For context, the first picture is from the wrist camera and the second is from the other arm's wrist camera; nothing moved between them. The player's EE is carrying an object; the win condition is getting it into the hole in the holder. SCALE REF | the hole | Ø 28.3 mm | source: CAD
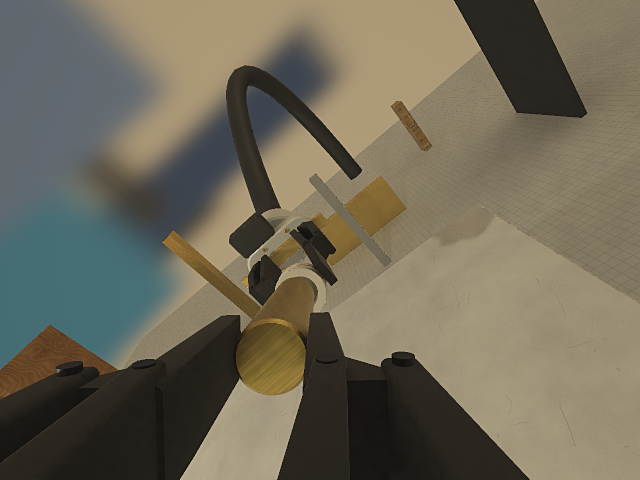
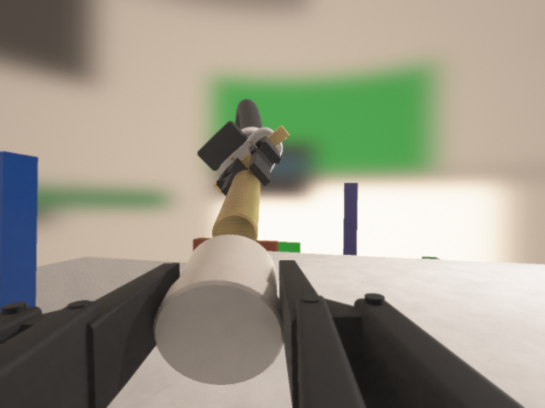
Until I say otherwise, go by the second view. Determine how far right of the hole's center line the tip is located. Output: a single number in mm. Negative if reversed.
-2.5
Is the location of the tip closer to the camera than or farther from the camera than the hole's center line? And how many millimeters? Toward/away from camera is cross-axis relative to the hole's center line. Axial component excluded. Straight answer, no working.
4.1 mm closer
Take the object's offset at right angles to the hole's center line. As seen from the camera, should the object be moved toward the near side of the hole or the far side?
far
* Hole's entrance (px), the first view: [300, 294]
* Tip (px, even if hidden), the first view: [295, 296]
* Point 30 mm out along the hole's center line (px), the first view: [298, 301]
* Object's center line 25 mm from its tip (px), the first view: [292, 303]
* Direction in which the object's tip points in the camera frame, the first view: [0.01, -0.01, 1.00]
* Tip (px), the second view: [234, 235]
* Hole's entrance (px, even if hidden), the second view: [231, 274]
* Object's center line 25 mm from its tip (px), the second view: [238, 219]
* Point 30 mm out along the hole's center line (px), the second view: [237, 245]
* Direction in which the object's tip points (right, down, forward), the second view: [0.01, 0.32, -0.95]
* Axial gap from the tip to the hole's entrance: 34.4 mm
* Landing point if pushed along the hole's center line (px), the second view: [227, 266]
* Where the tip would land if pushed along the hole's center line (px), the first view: [298, 288]
